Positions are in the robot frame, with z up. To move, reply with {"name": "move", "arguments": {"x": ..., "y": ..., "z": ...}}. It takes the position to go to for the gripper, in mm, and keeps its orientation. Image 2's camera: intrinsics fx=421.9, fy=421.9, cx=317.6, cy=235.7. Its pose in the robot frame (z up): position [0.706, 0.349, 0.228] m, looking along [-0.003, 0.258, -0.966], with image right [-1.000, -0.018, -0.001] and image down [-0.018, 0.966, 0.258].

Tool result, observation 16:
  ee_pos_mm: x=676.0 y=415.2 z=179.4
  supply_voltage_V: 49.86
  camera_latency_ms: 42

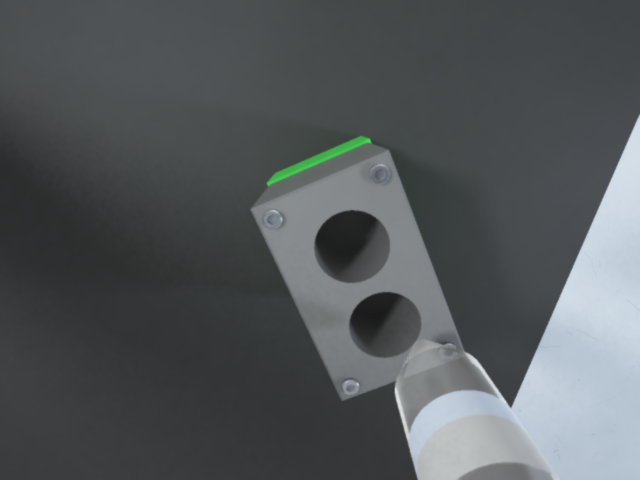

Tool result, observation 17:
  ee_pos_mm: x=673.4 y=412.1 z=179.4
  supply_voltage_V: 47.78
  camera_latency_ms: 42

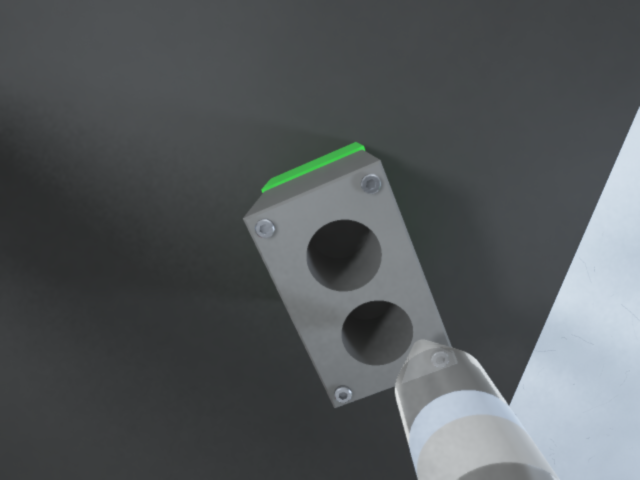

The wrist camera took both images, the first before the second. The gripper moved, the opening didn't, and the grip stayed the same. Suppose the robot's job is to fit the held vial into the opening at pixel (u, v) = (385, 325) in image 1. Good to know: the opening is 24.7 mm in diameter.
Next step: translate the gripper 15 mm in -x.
{"name": "move", "arguments": {"x": 658.4, "y": 412.1, "z": 179.4}}
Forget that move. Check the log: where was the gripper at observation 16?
x=676.0 y=415.2 z=179.4
